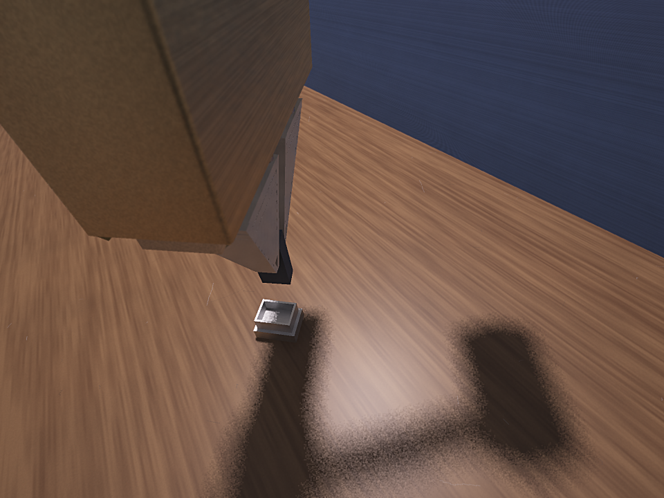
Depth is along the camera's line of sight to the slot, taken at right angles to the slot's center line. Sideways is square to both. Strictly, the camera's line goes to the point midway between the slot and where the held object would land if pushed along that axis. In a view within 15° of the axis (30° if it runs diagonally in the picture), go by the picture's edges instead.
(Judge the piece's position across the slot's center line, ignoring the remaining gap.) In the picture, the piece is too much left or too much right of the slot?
Too much right

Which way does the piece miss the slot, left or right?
right

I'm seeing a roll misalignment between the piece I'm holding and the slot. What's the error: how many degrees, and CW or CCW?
5° CCW

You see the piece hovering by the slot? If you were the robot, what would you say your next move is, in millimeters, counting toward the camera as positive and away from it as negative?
-5 mm

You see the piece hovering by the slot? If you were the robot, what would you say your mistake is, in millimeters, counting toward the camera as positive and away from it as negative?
+5 mm

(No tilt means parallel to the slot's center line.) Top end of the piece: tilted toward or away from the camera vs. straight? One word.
toward
